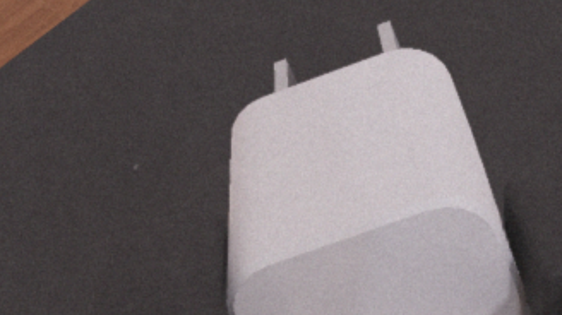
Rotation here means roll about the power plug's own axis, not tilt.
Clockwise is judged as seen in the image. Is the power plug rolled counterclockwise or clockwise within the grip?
Counterclockwise
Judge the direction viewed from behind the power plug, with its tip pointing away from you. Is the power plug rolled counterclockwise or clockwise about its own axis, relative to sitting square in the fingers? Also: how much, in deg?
Counterclockwise, 16 deg
